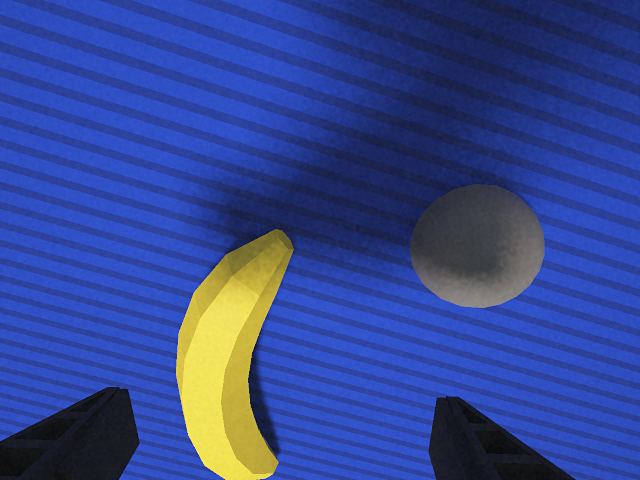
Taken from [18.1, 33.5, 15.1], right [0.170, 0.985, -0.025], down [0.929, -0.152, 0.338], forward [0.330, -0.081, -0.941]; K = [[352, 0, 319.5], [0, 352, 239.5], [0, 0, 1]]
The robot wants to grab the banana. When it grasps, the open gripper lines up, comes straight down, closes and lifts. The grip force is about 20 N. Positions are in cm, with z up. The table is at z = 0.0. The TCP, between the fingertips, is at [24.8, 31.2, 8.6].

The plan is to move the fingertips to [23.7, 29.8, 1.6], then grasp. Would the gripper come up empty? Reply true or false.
true

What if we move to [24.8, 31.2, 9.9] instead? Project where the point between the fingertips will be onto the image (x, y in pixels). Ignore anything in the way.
[274, 472]

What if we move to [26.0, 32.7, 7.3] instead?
[347, 408]

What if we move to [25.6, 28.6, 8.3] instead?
[192, 443]

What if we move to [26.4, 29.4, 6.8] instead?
[244, 418]

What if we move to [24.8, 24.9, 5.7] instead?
[108, 369]

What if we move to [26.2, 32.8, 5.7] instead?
[348, 373]

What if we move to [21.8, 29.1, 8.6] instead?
[160, 325]
